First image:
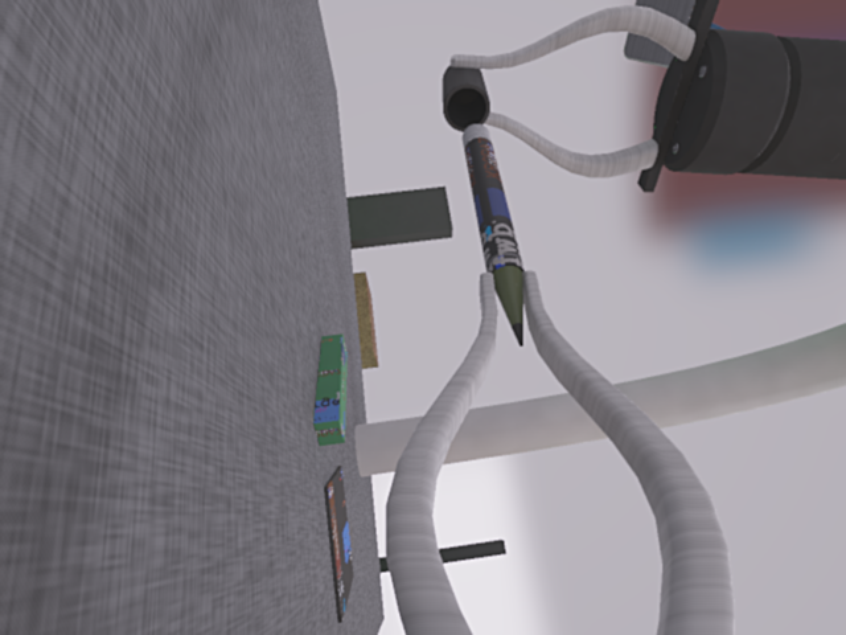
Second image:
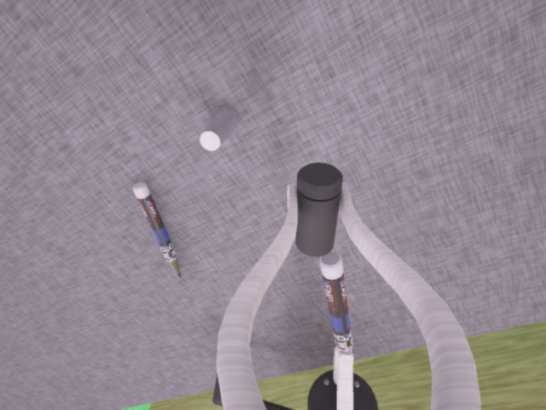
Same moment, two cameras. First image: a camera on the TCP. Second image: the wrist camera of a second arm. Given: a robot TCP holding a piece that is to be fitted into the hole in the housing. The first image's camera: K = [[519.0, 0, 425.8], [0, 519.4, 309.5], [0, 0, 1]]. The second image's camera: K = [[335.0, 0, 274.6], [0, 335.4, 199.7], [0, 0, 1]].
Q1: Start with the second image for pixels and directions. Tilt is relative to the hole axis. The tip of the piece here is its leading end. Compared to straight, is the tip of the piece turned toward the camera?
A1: No
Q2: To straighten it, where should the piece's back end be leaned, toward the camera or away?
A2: It should be leaned away from the camera.
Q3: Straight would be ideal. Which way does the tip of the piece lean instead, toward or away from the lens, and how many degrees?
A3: Away from the lens, 2°
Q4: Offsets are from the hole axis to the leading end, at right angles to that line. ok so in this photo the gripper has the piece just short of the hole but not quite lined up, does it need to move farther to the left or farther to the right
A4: farther to the left
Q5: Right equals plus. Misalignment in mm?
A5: 9 mm
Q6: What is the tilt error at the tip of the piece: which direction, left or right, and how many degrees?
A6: Left, 11°
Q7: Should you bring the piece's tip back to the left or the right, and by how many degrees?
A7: The right, 11°
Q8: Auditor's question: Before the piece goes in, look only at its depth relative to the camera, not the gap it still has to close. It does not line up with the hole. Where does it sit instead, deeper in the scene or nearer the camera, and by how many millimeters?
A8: Nearer the camera, 3 mm
